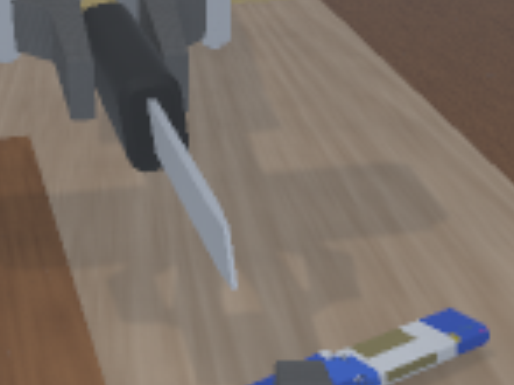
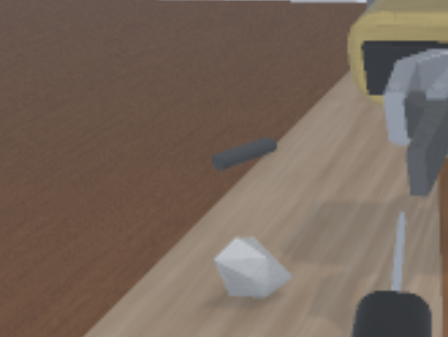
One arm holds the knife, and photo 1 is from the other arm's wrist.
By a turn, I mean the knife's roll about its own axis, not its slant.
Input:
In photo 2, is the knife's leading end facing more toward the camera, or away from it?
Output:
away
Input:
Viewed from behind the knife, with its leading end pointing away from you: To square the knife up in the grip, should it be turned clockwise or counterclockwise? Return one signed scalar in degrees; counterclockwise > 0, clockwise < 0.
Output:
7
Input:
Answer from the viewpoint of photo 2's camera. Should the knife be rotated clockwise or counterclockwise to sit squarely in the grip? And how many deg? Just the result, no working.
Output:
counterclockwise, 7 degrees
